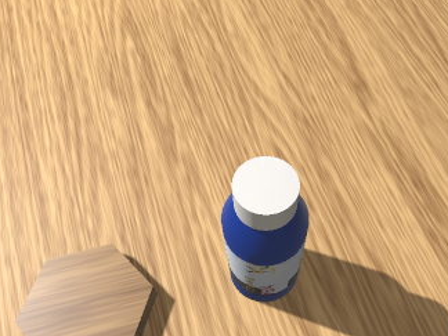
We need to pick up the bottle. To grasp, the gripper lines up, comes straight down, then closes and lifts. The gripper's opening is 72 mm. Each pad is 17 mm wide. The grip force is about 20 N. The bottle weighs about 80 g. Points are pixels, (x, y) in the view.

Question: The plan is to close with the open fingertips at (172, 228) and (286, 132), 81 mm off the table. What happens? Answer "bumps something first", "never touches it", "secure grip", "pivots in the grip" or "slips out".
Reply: slips out
